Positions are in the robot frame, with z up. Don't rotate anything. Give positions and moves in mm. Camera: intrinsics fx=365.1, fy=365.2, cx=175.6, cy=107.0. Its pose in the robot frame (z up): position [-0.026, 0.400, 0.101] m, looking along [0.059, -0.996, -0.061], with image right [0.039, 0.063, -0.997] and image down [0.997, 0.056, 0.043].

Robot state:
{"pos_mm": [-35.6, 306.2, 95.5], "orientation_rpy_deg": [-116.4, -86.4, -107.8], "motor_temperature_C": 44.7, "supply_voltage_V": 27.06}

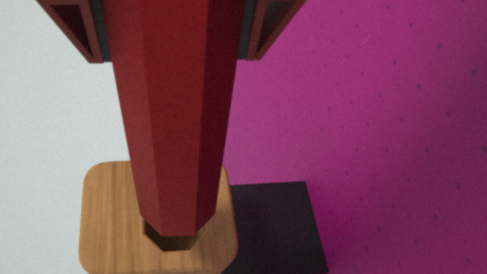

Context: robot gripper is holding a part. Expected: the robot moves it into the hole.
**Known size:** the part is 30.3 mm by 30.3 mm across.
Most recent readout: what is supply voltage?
27.06 V
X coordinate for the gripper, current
-35.6
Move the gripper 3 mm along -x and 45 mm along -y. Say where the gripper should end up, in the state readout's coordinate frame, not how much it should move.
[-38.6, 261.2, 95.5]
